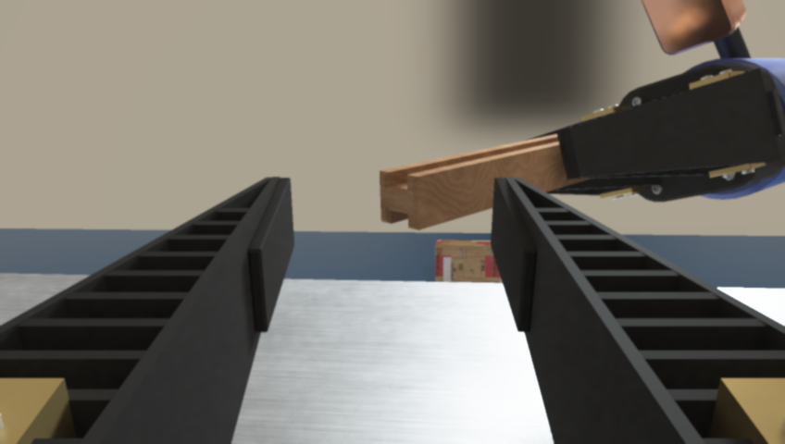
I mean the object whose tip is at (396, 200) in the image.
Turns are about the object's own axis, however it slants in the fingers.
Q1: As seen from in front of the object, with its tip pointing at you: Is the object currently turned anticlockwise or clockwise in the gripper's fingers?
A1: Clockwise
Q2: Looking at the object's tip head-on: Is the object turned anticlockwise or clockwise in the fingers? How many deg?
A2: Clockwise, 18.1°
